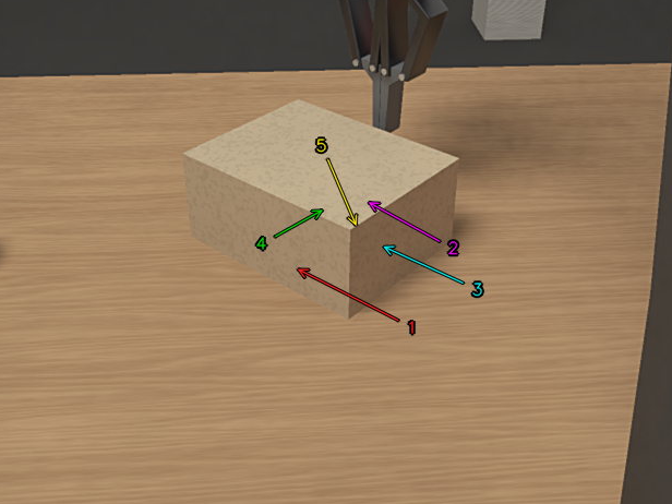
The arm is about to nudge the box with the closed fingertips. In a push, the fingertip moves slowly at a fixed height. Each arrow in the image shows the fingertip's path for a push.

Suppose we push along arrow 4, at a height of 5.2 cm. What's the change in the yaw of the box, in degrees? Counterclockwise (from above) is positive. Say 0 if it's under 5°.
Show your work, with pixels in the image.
The push goes from (275, 236) to (321, 210).
In the image, it goes mostly right.
The center of mass is at (320, 198). Projected to the push's height, it's at (320, 174).
The push's line passes below the center of mass.
Pushing right, below the center of mass, turns it counterclockwise.
Answer: 12
